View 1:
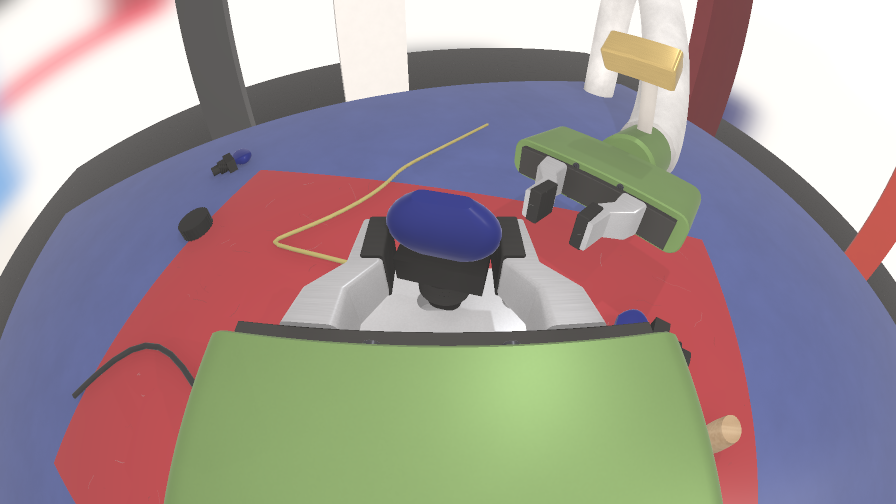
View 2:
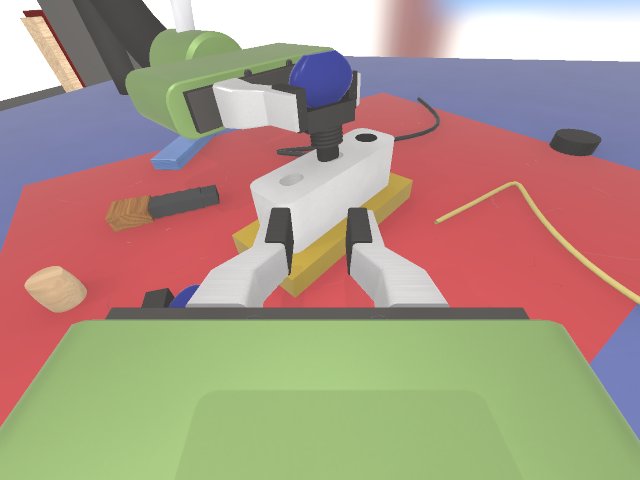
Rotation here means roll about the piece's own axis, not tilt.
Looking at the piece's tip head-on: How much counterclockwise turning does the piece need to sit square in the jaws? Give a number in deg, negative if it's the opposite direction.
-14.8

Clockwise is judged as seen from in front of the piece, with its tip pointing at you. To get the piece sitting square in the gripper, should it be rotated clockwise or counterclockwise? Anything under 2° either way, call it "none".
clockwise

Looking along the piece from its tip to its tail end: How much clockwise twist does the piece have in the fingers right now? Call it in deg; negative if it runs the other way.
-14.8

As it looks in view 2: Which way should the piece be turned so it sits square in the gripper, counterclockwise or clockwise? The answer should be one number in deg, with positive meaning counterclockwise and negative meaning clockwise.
14.8
